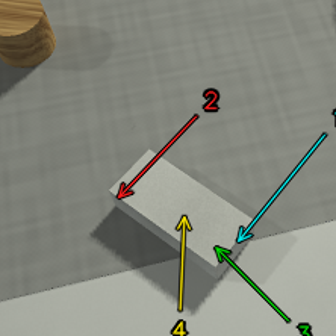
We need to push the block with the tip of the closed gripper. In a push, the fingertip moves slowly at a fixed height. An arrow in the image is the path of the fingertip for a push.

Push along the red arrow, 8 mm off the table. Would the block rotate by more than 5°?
Yes
